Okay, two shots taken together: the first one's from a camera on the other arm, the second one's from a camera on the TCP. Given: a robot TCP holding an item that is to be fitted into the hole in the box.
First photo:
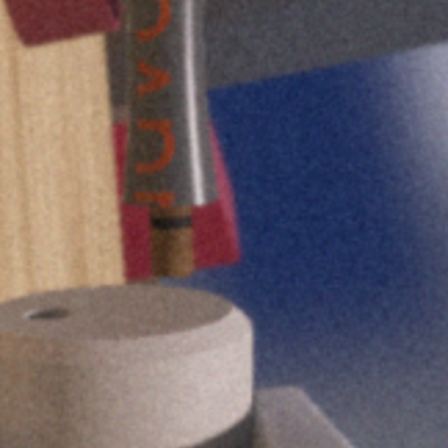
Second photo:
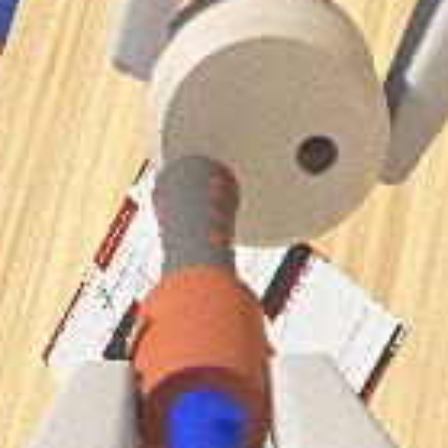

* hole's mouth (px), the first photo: [48, 314]
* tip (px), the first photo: [172, 274]
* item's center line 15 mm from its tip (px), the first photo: [168, 136]
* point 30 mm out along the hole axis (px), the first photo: [33, 20]
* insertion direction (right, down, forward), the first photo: [0.03, 0.96, 0.27]
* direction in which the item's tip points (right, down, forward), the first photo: [0.03, 0.96, 0.27]
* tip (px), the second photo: [194, 170]
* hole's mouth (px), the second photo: [317, 155]
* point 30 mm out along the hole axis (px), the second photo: [339, 258]
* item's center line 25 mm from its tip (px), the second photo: [198, 256]
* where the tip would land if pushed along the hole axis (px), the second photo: [194, 162]
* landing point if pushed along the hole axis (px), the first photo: [173, 295]
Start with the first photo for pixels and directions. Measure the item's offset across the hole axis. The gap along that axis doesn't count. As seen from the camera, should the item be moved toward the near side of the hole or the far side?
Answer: near
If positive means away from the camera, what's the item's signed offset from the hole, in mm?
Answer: +7.0 mm
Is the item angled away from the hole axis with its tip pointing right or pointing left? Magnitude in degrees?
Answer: 0°
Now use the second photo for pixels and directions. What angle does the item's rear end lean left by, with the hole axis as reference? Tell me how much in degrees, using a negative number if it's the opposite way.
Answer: 0
